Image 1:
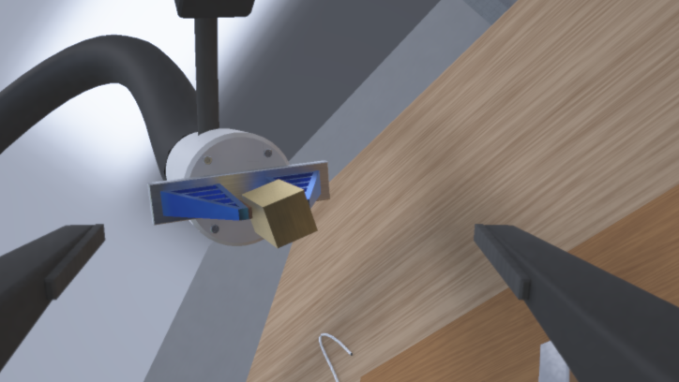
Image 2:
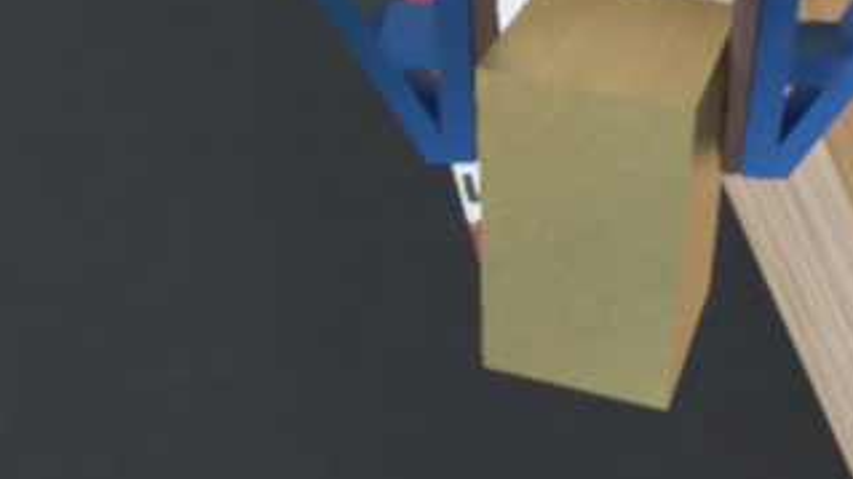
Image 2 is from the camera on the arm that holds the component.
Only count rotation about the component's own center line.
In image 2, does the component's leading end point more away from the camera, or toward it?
away
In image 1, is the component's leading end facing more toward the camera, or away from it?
toward
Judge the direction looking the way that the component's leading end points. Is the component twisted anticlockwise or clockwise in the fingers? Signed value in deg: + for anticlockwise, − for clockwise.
-15
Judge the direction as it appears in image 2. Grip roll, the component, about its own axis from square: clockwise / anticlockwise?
clockwise
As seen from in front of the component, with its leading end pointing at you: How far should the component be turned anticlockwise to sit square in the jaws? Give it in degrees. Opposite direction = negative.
-15
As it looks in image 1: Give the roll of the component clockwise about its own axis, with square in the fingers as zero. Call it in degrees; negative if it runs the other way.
-15
